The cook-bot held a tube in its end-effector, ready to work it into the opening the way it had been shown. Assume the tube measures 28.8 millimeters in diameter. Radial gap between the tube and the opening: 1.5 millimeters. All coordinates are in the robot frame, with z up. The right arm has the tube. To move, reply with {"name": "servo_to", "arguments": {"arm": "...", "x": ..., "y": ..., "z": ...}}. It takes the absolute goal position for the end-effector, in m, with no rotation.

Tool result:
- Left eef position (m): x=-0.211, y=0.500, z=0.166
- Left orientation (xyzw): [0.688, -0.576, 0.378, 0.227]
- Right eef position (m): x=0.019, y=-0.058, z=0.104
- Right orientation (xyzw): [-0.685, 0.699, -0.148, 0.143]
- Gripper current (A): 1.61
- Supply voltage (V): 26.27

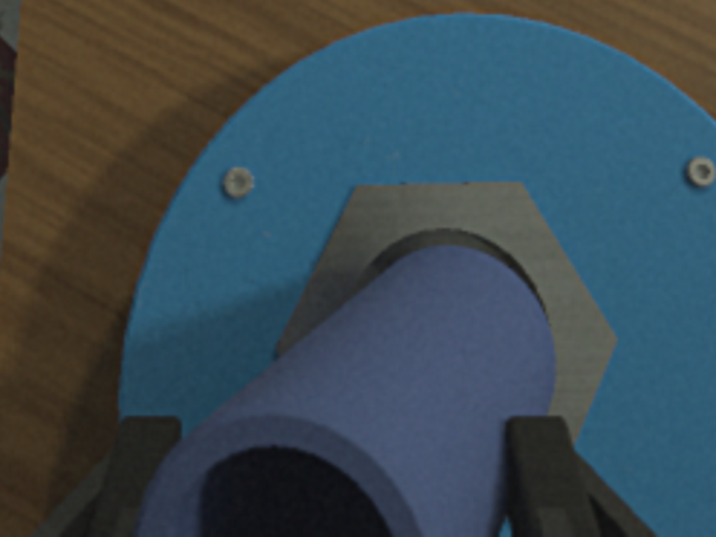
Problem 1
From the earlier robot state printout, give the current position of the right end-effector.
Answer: x=0.019, y=-0.058, z=0.104

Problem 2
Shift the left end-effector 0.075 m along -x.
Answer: {"name": "servo_to", "arguments": {"arm": "left", "x": -0.286, "y": 0.500, "z": 0.166}}
